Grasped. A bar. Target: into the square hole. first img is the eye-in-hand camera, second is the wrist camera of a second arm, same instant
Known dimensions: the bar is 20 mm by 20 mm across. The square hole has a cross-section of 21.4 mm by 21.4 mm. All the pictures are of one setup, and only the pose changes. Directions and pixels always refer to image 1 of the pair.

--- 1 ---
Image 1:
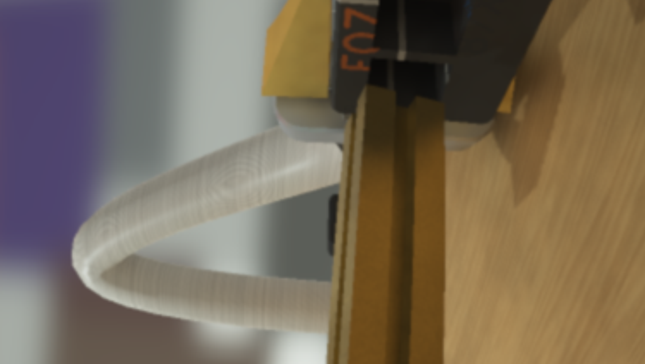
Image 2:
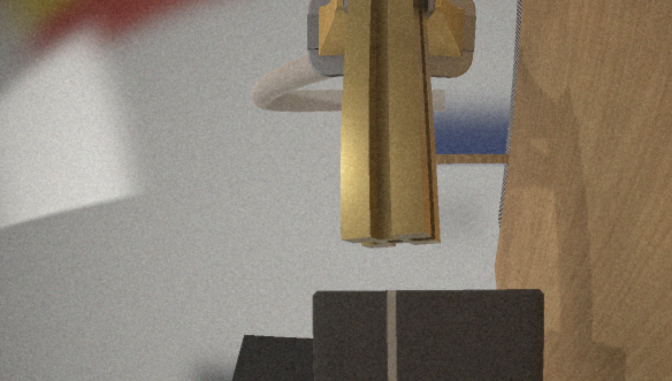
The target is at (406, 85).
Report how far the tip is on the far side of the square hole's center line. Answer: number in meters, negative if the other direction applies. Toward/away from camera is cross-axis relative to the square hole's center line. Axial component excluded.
-0.003
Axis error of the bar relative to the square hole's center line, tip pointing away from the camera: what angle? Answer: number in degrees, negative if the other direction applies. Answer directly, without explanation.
0
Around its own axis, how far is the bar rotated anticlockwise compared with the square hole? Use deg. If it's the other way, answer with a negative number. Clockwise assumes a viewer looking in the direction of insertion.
-12
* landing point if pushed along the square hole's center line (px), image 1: (392, 78)

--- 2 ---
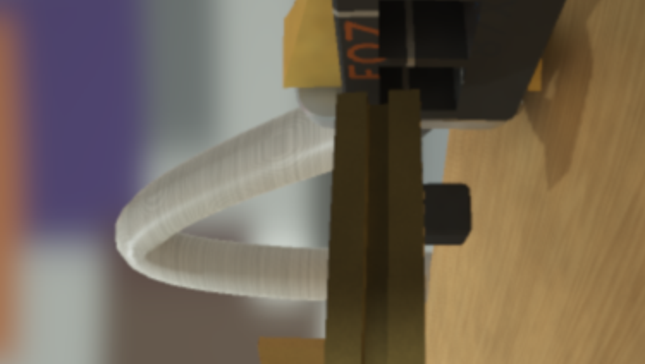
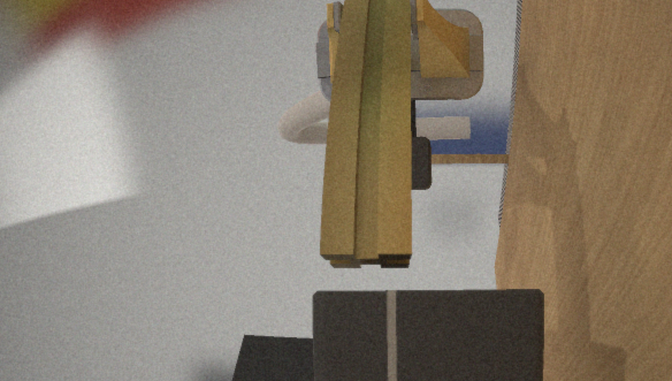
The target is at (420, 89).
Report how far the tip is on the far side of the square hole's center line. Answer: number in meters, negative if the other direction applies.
0.001
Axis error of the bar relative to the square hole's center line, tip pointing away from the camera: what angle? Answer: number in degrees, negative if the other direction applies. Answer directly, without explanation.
5
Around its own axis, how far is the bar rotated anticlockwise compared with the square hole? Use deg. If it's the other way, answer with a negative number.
5
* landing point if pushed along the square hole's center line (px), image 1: (381, 91)
